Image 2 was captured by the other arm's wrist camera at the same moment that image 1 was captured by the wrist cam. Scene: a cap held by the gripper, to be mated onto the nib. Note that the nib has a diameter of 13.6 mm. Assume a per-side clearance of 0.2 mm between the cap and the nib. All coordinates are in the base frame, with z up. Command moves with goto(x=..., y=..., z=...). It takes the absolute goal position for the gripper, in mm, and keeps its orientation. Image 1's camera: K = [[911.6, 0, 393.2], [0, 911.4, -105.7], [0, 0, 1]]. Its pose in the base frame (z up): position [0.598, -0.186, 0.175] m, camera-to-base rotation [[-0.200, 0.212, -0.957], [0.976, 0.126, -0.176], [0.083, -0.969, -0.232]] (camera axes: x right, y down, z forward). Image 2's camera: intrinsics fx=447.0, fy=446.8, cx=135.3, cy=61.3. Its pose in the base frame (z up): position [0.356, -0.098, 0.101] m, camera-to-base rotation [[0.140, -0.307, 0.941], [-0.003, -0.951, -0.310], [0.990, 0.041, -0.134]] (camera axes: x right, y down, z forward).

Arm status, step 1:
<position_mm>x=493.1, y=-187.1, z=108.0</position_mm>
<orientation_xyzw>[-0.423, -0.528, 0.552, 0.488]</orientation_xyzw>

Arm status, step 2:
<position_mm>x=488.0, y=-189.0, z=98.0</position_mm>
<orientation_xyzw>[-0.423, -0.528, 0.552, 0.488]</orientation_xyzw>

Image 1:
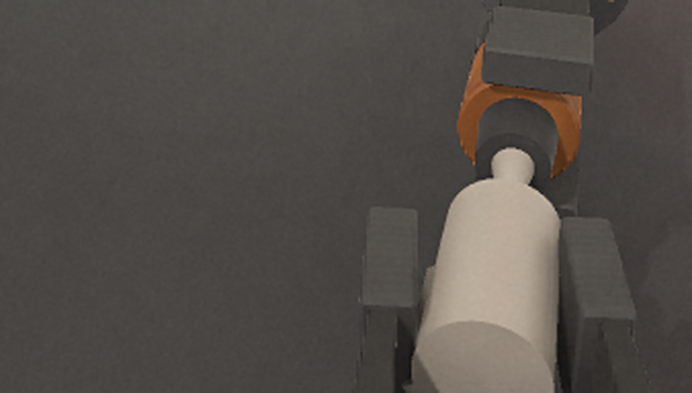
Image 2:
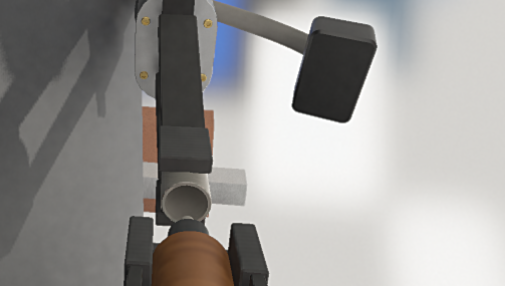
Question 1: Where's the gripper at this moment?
x=488.0, y=-189.0, z=98.0

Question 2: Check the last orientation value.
[-0.423, -0.528, 0.552, 0.488]
